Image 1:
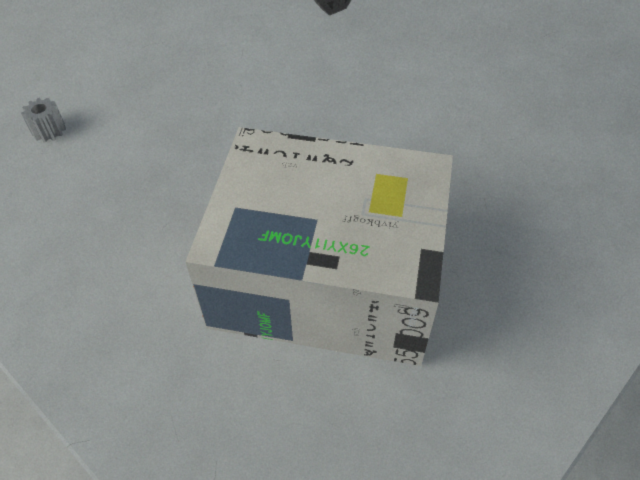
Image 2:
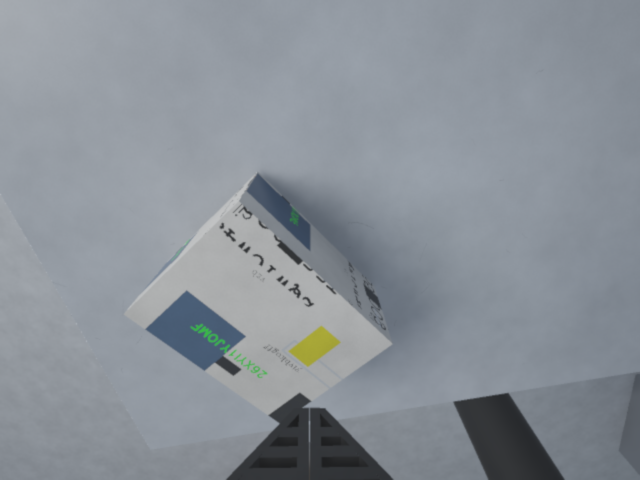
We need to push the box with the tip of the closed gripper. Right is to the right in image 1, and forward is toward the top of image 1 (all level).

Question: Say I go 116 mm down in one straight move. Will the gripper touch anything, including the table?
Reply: Yes
